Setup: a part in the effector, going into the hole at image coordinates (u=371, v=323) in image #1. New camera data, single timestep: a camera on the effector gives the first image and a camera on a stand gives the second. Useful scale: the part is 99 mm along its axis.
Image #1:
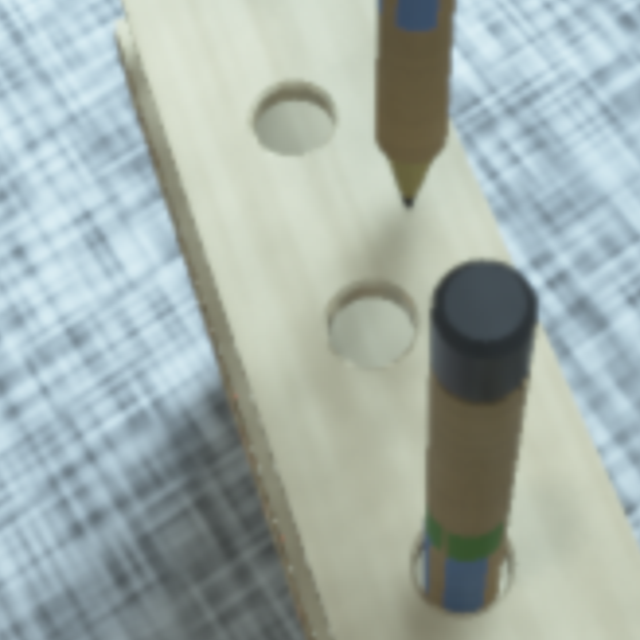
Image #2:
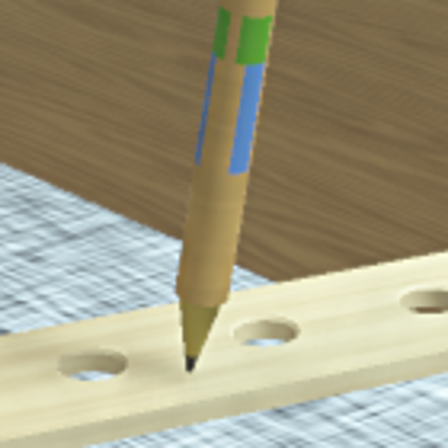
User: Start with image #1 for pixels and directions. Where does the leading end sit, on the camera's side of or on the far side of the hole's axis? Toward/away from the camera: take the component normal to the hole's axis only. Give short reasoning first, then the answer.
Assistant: Image #1: leading end at (408,206), hole at (371,323)
Image #2: leading end at (189,372), hole at (91,364)
Let g be the gap along the axis, d the offset away from image #1's camera, and s the offset to the right in image #1
s ≈ 4.3 mm
In image #1 it looks 12.8 mm out along the axis: 0.41 g + 0.91 d - 0.02 s = 12.8
In image #2 it looks -1.6 mm out along the axis: 0.89 g + 0.01 d - 0.45 s = -1.6
Solving: g = 0.2 mm, d = 14.1 mm
Answer: far side
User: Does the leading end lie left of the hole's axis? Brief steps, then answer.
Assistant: Leading end at (408,206), hole at (371,323)
Gap along the axis ≈ 0.2 mm
Pushed straight in, it lands at (408,207)
Its miss has a component of 39.0 px right
Scale that way ≈ 8.99 px/mm
Offset = 39.0 / 8.99 = 4.3 mm
Answer: no
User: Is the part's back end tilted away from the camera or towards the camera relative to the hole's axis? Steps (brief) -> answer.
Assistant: Leading end at (408,206)
30 mm back along its center line: (415,29)
If it were straight, that would be at (409,64)
The difference has a component of 36.5 px away from the camera
At about 8.33 px/mm, that's 36.5 / 8.33 = 4.4 mm
Its back end leans asin(4.4 / 30) = 8° that way, so its leading end points towards the camera
Answer: away
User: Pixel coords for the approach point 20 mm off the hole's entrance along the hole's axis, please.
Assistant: (368,239)
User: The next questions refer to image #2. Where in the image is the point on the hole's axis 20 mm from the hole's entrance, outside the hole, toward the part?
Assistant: (89,240)
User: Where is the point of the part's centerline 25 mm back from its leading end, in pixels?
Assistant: (213,219)
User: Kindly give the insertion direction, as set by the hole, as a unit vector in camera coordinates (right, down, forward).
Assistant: [-0.03, 0.93, 0.37]
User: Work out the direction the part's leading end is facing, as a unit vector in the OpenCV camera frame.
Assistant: [-0.18, 0.91, 0.37]
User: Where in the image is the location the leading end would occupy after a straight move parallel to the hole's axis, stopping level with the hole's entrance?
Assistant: (189,373)
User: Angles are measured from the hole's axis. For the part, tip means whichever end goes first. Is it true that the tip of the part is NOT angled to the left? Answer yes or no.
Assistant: no
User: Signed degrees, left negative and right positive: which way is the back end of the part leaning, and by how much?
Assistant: +8°
